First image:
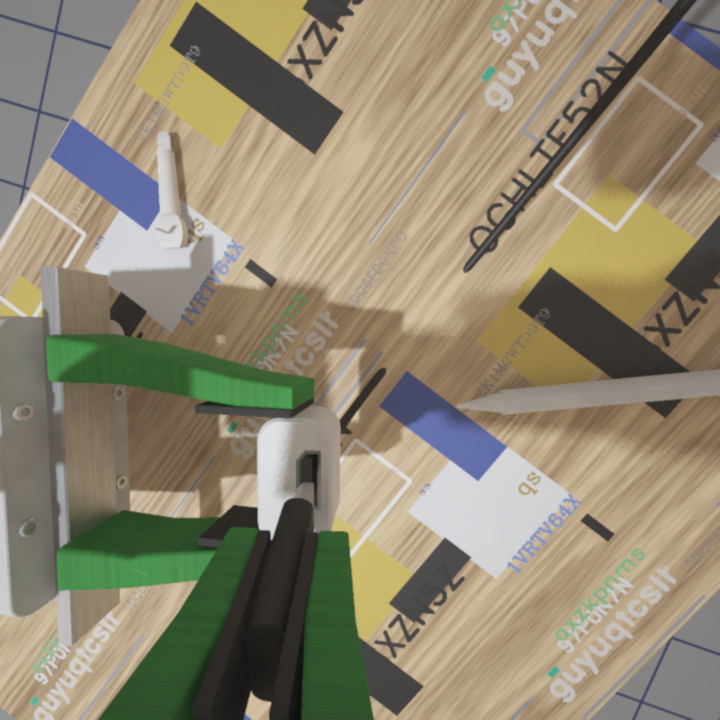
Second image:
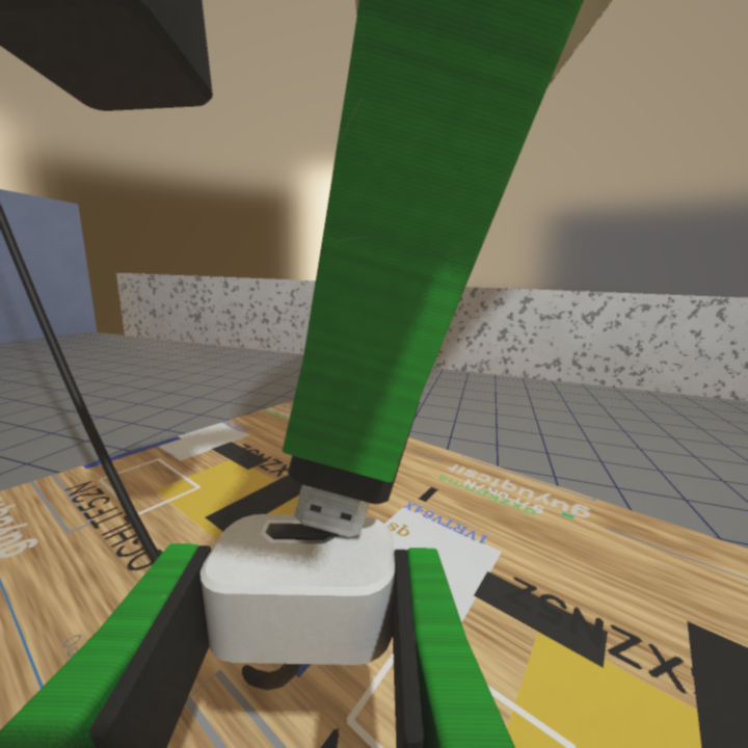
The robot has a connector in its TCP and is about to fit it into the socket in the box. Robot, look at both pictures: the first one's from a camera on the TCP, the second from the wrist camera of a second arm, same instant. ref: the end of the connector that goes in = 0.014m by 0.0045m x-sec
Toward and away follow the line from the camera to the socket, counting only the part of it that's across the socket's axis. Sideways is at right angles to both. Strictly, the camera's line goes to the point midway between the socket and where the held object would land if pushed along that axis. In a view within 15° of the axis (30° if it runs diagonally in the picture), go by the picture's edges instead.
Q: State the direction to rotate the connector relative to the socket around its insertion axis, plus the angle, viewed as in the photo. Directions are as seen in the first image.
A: counterclockwise, 2°
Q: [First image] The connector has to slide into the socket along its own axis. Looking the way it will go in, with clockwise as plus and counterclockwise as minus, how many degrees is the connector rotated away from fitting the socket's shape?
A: +2°
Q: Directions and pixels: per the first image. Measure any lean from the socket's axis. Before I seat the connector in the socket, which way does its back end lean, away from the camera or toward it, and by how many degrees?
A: Away from the camera, by 12 degrees.
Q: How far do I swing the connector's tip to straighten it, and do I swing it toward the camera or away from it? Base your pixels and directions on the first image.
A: 12°, away from the camera
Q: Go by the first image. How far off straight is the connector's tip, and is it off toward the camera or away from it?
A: 12°, toward the camera
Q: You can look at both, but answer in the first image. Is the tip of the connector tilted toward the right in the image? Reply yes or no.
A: no
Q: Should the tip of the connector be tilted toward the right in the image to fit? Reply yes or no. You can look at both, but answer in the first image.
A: yes
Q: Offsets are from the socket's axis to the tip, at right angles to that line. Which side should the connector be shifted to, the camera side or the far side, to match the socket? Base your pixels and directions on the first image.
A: The camera side, 5.1 mm.
